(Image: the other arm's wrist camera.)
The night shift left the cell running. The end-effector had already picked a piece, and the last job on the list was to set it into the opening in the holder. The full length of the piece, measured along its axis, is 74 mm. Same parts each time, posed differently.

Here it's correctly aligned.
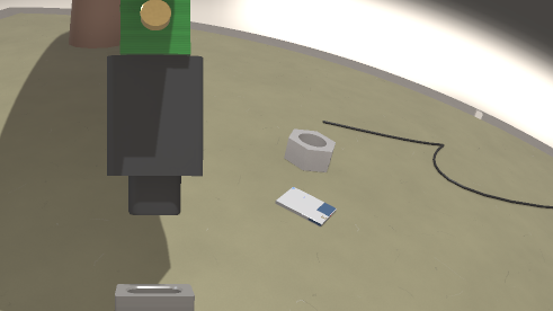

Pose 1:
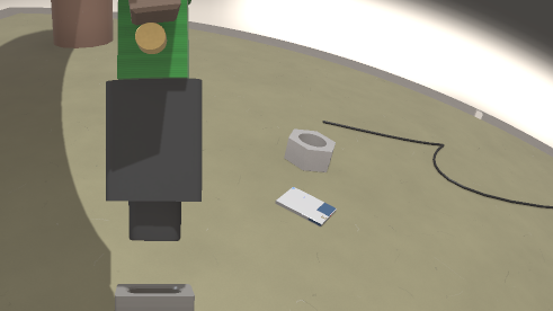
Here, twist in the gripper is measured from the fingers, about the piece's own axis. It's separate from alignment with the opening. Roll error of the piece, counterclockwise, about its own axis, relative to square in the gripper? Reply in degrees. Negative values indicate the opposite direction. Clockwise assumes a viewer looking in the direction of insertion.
-7
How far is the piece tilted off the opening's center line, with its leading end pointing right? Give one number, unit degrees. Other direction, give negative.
0
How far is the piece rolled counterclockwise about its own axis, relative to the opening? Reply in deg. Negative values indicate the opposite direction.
-7
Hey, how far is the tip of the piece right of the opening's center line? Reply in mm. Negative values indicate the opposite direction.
0.0
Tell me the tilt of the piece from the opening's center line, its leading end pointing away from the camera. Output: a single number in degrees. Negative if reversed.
-2
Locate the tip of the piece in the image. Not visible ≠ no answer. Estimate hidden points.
(154, 239)

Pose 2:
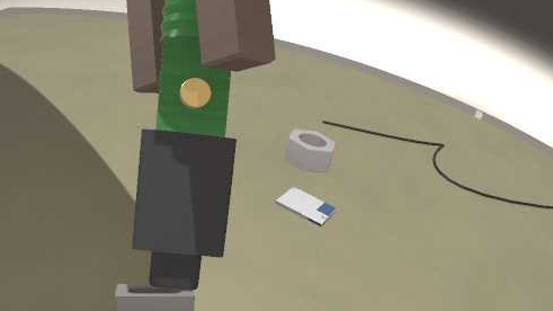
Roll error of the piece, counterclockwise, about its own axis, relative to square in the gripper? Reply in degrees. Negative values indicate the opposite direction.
-30
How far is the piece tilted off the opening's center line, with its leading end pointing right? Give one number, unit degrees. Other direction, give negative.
-5
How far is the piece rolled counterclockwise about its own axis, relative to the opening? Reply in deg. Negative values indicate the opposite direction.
-1
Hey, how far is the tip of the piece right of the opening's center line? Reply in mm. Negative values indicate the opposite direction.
4.5
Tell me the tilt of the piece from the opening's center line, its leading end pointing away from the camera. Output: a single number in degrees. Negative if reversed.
1
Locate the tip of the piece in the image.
(173, 286)

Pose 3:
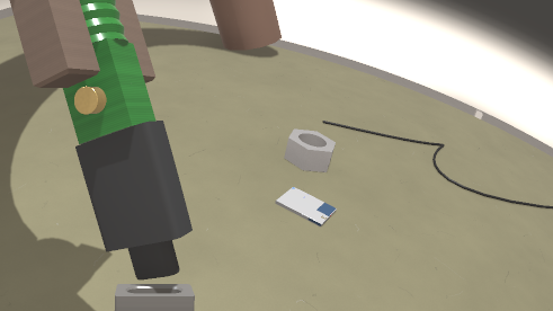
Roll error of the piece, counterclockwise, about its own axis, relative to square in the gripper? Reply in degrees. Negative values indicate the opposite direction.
0
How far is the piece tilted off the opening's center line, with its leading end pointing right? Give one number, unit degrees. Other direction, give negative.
15
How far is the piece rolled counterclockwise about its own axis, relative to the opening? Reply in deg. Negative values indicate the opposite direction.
-29
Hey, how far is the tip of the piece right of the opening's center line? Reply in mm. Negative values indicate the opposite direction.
0.9
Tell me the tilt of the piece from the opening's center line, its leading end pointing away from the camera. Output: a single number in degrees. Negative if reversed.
0
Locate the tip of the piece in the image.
(158, 275)

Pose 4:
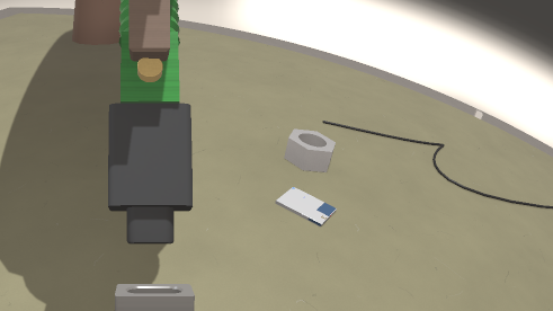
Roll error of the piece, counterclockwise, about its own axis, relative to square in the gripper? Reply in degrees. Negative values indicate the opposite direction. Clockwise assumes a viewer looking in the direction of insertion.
0
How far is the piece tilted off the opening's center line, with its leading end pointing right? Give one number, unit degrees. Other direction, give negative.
0
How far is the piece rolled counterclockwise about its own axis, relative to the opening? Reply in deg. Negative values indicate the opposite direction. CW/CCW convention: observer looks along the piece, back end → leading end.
0
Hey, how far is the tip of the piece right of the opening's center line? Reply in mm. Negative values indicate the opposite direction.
-1.0
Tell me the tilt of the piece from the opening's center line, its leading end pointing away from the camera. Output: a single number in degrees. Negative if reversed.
-14
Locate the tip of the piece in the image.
(150, 243)

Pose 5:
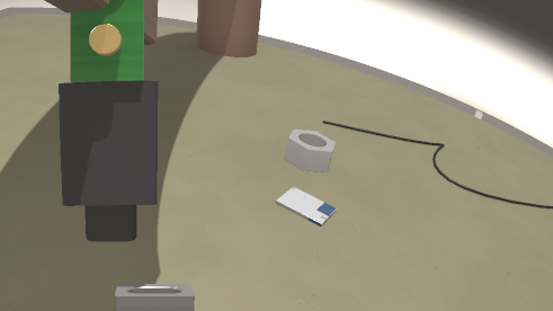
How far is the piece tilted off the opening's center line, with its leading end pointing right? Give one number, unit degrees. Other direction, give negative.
0
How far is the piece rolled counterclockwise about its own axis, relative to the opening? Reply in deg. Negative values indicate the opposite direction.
-1
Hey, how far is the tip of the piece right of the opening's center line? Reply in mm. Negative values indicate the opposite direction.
-9.8
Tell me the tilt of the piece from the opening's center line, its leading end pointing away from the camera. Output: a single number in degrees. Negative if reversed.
7
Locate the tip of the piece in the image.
(111, 238)
